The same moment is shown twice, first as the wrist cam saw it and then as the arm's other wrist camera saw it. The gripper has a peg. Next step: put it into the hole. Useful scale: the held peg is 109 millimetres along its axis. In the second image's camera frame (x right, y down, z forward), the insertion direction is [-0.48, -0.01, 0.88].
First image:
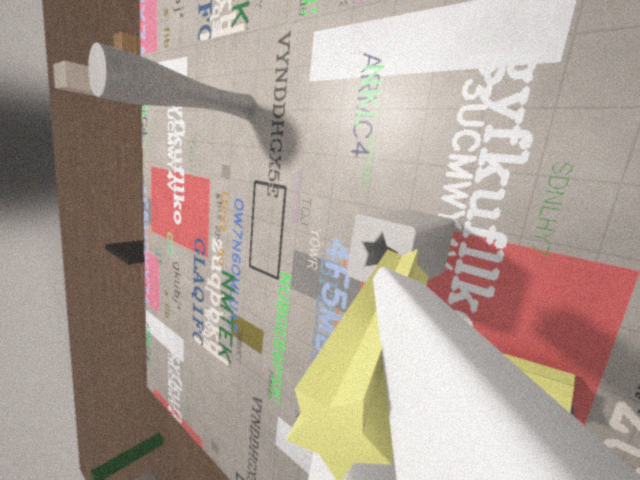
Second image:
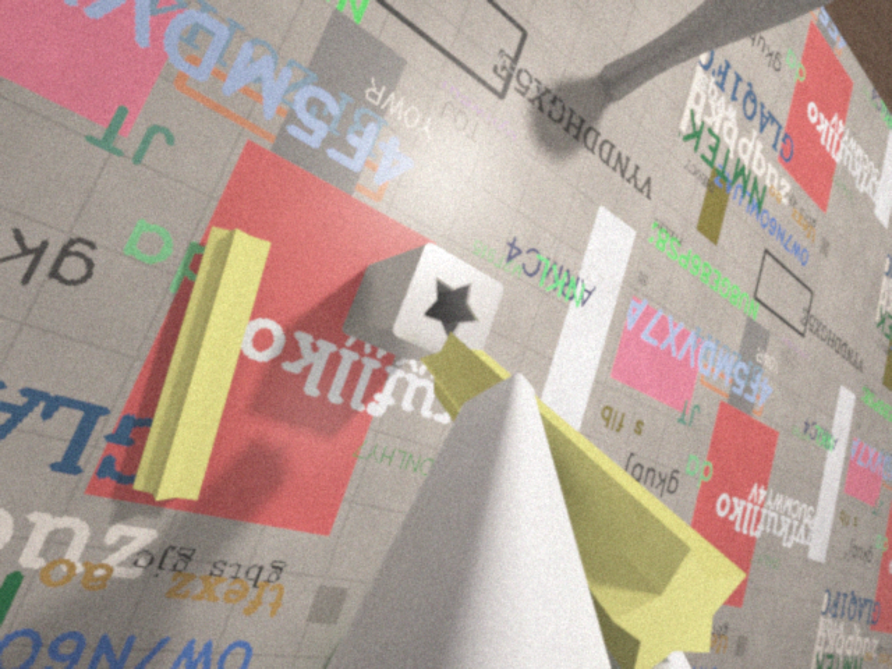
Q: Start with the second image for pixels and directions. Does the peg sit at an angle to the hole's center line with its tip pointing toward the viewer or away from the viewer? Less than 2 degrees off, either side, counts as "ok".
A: away
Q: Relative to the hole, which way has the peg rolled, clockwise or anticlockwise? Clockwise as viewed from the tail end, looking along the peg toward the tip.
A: clockwise
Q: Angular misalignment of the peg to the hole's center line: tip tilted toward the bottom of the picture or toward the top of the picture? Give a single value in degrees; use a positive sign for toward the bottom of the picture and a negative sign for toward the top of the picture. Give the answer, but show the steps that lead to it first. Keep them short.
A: Tip at (451, 364)
50 mm back along its center line: (510, 428)
If it were straight, that would be at (542, 377)
The difference has a component of 51.5 px toward the bottom of the picture
At about 3.75 px/mm, that's 51.5 / 3.75 = 13.7 mm
Its tail end leans asin(13.7 / 50) = 16° that way, so its tip points toward the top of the picture
Answer: -16
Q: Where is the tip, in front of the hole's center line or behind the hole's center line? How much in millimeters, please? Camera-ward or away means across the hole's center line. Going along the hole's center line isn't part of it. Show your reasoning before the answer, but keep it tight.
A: The second image: tip at (451, 364), hole at (452, 307)
The first image: tip at (403, 268), hole at (378, 253)
Let g be the gap along the axis, d the offset away from the second image's camera, and s the offset downward in the second image
s ≈ 21.4 mm
In the second image it looks -1.7 mm out along the axis: 0.49 g + 0.86 d - 0.1 s = -1.7
In the first image it looks -10.0 mm out along the axis: 0.51 g - 0.15 d - 0.85 s = -10.0
Solving: g = 13.9 mm, d = -7.4 mm
Answer: in front, 7.4 mm
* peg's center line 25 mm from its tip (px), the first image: (395, 286)
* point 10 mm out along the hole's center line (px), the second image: (465, 306)
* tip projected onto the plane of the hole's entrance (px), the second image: (434, 361)
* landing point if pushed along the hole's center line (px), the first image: (414, 263)
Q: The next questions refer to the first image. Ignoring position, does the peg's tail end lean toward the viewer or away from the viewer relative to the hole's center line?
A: toward
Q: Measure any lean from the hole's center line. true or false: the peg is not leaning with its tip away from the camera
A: false
